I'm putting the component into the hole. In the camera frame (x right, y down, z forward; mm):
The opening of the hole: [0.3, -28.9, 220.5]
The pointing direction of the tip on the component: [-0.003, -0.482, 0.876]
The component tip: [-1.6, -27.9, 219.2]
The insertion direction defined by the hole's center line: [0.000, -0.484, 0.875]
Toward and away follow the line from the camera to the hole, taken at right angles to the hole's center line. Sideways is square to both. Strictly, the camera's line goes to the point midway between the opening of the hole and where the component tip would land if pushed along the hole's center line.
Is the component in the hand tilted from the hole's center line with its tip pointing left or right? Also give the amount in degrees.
left, 0.1°

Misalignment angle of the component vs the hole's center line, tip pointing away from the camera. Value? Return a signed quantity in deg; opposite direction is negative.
0.1

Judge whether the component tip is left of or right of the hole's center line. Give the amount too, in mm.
left, 1.9 mm
